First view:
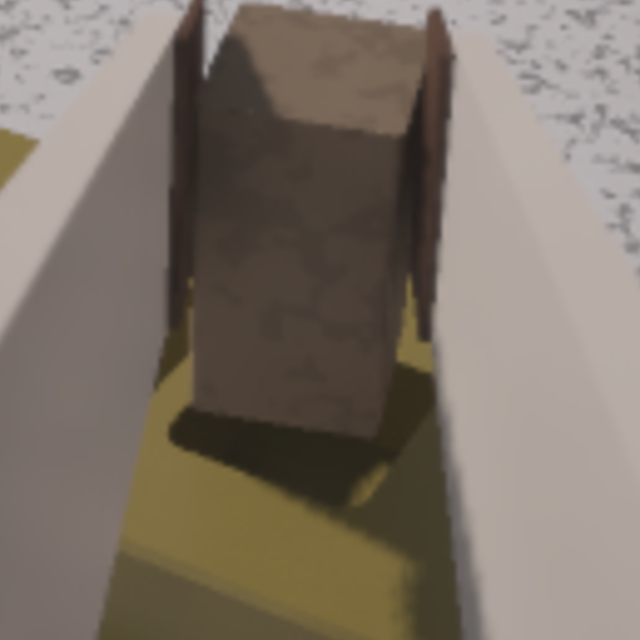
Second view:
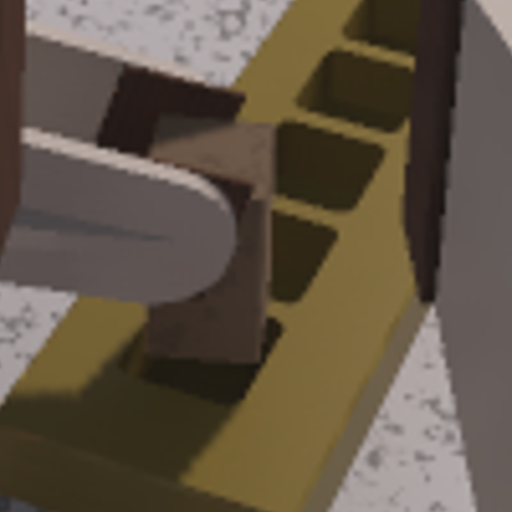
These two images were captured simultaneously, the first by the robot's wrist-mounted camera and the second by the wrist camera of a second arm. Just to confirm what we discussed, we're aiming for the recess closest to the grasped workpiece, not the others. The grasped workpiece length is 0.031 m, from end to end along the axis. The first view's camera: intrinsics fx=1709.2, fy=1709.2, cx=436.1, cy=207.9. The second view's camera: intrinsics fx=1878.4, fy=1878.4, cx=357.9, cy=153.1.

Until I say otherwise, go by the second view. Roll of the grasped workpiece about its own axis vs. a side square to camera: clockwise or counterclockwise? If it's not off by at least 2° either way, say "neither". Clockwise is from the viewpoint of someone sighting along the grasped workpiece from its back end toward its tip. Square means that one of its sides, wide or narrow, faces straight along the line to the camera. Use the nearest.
clockwise
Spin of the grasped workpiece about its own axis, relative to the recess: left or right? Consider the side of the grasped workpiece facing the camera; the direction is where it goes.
right
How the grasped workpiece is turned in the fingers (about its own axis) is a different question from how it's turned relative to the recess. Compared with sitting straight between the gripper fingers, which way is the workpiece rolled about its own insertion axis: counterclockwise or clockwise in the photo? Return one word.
clockwise
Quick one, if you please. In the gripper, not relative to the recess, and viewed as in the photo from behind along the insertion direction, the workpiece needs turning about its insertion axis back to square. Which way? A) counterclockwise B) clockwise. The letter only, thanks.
A
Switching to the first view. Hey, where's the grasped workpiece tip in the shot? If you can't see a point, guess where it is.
(301,362)
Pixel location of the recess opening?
(308,408)
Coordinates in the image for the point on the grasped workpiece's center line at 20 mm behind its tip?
(312,176)
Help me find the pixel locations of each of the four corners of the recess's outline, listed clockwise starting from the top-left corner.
(266,315), (451,380), (356,516), (156,439)
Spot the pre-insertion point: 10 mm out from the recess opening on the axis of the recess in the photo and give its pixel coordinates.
(310,321)
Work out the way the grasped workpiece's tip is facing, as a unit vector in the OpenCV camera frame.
[-0.09, 0.80, 0.59]
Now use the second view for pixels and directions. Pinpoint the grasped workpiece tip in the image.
(209,319)
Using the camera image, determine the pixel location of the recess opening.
(202,345)
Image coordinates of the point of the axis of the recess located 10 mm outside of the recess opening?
(203,294)
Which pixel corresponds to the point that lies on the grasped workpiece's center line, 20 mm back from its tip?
(210,215)
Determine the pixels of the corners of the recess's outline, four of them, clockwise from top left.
(168,285), (288,322), (237,410), (112,370)
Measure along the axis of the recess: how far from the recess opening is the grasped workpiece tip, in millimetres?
4.4 mm
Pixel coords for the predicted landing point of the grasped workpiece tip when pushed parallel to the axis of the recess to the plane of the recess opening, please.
(209,342)
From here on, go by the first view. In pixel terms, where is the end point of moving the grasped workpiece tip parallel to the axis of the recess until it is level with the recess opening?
(300,400)
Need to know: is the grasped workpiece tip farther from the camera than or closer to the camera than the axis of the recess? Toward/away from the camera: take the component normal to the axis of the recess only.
farther
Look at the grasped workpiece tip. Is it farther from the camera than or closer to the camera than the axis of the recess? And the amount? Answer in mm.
1.1 mm farther
